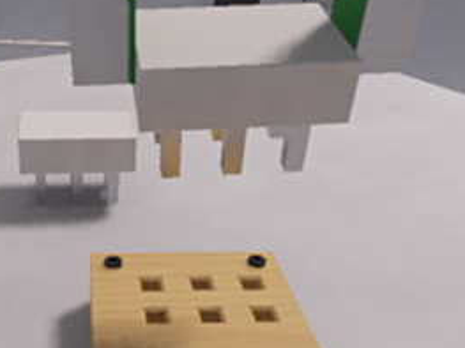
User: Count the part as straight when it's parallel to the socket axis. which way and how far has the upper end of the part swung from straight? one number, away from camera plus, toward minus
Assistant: -11°
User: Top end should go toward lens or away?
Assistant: away
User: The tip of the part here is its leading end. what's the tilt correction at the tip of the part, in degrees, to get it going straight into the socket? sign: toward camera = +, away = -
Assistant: +11°
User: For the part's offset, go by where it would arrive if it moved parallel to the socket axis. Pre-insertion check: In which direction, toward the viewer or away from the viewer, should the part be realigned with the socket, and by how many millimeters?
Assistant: Toward the viewer, 1.4 mm
